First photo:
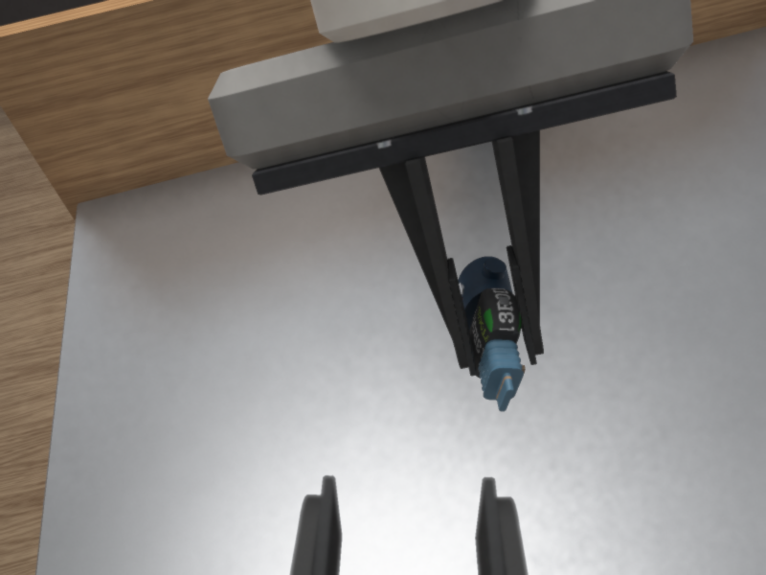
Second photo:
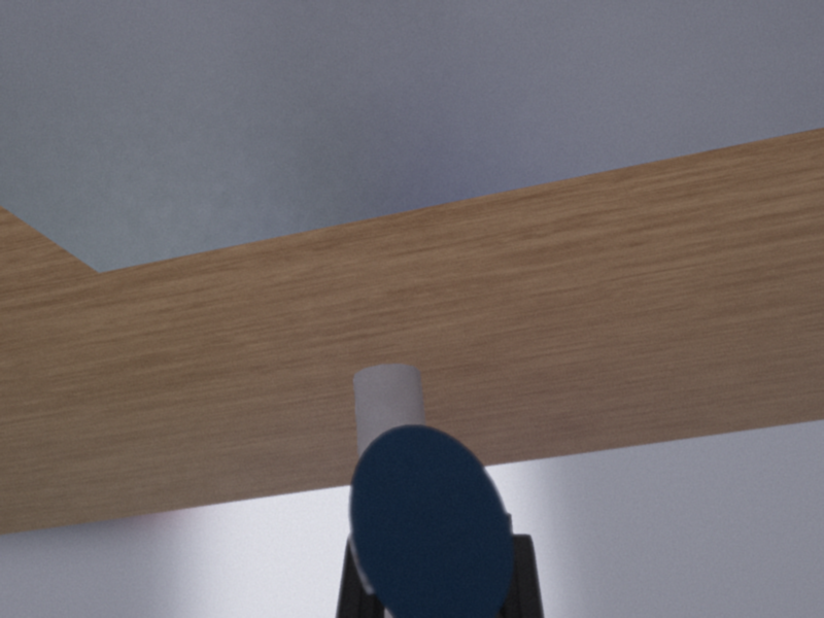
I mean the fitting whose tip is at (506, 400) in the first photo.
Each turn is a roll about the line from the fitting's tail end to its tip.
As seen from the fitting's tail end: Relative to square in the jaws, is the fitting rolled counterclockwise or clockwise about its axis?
counterclockwise
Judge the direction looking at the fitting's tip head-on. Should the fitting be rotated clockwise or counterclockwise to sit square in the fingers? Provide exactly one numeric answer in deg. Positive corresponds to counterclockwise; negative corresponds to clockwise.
21
